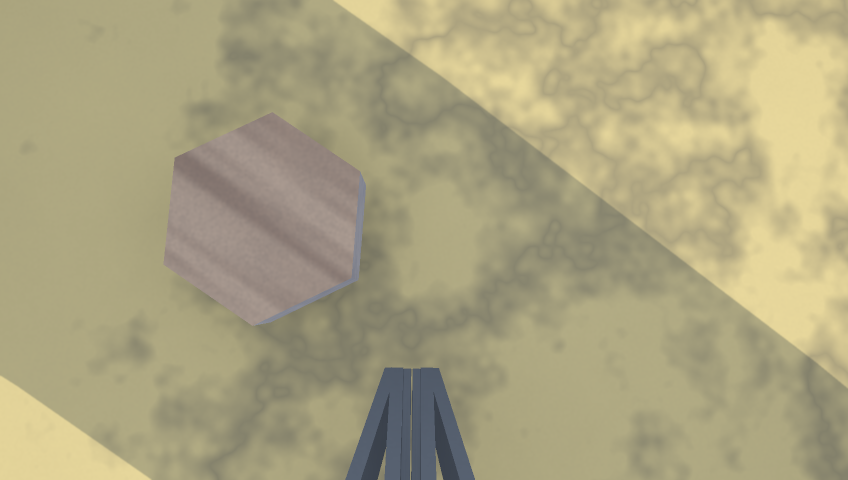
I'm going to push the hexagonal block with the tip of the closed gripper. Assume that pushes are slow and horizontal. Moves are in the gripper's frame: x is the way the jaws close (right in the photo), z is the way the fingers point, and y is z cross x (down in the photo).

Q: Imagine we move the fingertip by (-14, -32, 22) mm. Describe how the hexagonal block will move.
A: It slides, and turns counterclockwise by about 50° (seen from above).

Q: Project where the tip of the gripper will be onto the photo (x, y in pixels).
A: (333, 161)

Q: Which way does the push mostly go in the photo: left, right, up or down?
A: up

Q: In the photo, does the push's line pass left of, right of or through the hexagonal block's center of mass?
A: Right of it
